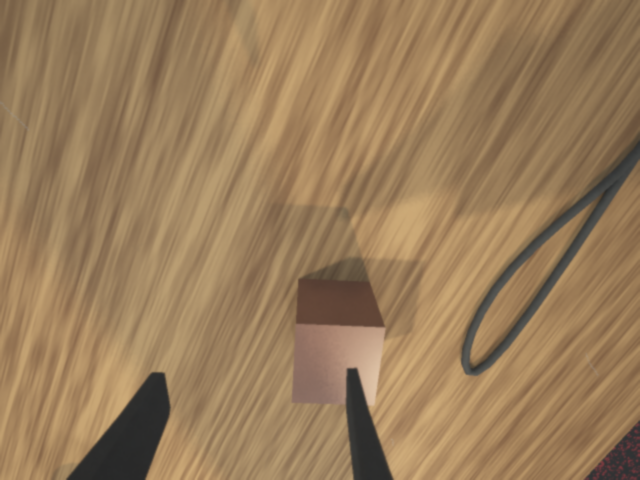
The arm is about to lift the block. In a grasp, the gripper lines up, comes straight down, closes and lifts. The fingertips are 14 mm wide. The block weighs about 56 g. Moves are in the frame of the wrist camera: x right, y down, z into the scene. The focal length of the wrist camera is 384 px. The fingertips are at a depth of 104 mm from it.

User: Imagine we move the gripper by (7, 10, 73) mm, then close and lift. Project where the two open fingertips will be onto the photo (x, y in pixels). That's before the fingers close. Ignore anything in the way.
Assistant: (247, 350) and (351, 347)

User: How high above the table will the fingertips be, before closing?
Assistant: 27 mm

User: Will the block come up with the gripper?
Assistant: No

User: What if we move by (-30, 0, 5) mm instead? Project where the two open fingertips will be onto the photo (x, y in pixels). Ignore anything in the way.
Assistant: (68, 383) and (240, 380)

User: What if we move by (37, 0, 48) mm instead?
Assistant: (311, 342) and (432, 340)

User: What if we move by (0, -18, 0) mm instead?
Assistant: (167, 323) and (346, 320)

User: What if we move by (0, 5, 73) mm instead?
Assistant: (230, 340) and (335, 337)
